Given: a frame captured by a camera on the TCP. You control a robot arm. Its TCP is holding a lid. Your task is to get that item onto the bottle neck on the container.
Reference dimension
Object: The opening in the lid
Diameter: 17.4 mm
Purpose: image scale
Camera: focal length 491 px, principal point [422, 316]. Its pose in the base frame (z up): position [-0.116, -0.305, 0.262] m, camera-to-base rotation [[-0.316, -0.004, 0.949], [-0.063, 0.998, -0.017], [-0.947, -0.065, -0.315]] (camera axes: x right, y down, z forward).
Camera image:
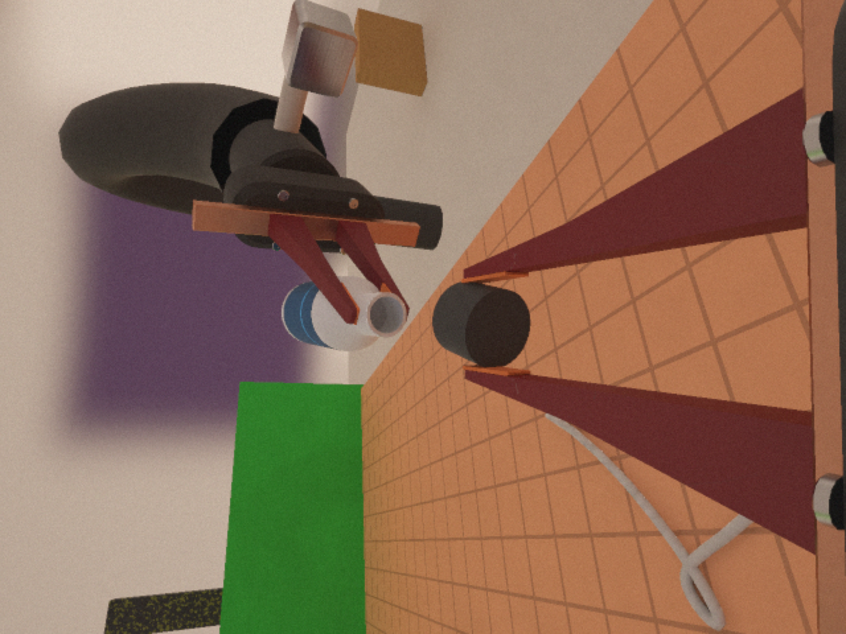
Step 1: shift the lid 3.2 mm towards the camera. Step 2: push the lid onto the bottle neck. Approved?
No. Tilt the lid's back end 10° up in the image, pivoting on its leading end. Then make that move, and guide it straight on.

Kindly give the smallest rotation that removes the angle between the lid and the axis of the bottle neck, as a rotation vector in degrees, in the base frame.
[-2, 1, 10]

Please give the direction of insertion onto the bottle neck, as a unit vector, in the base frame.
[0.98, 0.00, 0.20]

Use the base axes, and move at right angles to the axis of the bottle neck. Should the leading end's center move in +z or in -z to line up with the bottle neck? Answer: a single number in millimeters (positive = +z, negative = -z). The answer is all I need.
3.1
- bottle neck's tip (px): [387, 314]
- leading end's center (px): [463, 317]
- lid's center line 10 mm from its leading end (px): [485, 324]
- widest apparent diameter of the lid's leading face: 73 px
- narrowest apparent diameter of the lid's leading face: 59 px
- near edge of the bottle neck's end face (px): [366, 314]
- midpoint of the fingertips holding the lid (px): [472, 324]
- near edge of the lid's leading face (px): [431, 316]
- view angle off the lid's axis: 36°
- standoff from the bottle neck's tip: 41.8 mm
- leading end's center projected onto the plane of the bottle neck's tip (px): [395, 315]
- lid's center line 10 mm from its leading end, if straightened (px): [485, 317]
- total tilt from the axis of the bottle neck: 10°
